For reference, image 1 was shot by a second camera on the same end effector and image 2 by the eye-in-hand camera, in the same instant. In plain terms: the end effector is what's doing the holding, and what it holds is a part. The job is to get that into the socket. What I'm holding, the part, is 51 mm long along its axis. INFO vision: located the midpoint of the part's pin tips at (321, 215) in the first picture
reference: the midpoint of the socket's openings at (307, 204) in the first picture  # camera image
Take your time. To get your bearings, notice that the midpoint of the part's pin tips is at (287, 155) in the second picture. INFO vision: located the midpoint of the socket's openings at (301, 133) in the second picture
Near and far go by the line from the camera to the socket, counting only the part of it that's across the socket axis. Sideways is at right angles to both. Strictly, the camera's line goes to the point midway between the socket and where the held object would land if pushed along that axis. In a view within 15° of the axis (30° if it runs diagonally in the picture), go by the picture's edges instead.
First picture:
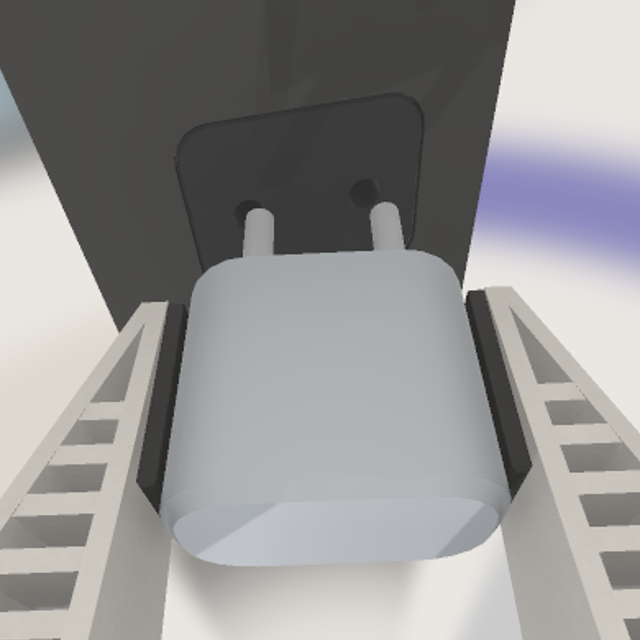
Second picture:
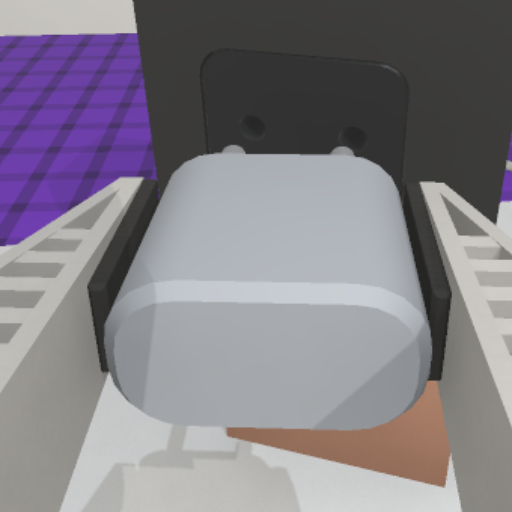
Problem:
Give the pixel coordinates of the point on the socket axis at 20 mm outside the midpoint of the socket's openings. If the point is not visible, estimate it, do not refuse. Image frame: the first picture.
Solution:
(341, 280)
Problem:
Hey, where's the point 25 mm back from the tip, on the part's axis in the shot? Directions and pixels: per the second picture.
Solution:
(280, 233)
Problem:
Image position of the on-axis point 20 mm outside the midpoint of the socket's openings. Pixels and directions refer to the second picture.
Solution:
(269, 193)
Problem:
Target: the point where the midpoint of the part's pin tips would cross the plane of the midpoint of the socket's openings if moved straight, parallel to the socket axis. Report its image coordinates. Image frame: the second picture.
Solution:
(296, 140)
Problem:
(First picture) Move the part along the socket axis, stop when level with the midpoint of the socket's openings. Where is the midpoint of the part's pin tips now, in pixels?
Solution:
(312, 195)
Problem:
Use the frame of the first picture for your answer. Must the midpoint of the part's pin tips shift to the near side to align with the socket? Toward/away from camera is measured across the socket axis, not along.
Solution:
No
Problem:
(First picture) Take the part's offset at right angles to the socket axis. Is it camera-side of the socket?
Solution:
Yes.
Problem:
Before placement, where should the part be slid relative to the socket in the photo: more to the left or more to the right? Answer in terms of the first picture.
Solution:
It should be slid more to the left.
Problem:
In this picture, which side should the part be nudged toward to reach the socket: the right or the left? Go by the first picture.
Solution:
It should be nudged toward the left.
